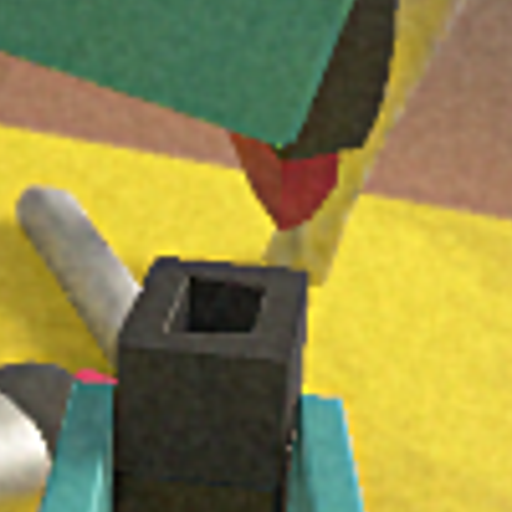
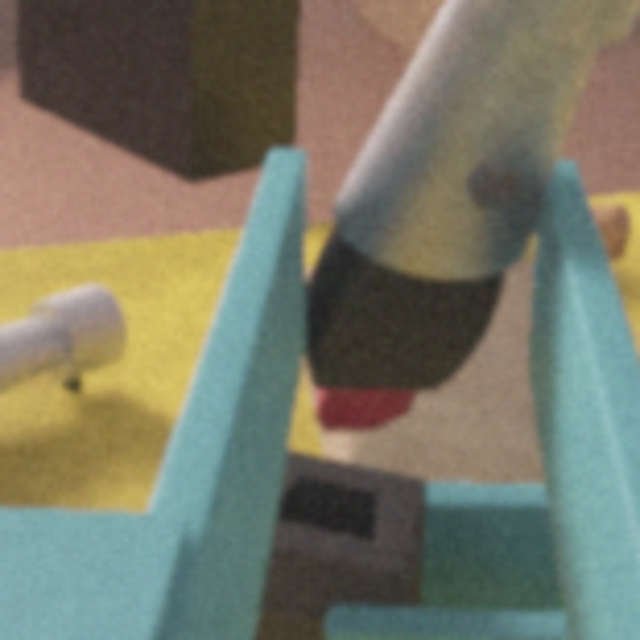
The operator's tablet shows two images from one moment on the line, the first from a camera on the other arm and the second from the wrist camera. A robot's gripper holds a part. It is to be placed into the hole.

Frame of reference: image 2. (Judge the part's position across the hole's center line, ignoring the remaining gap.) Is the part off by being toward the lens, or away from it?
Away from the lens, 4 mm.

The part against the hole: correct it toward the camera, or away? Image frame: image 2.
toward the camera

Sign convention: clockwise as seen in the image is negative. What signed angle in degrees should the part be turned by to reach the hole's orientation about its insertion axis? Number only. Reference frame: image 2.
-29

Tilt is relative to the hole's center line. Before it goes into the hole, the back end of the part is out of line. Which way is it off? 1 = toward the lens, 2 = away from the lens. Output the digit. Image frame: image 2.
1

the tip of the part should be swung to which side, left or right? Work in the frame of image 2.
right

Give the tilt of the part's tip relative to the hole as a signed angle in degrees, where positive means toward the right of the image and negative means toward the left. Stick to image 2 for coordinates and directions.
-16°

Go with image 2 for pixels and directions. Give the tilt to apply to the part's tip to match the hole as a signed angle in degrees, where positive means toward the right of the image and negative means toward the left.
+16°

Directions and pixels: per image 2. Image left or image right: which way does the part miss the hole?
Image right

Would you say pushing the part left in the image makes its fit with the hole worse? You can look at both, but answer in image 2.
No
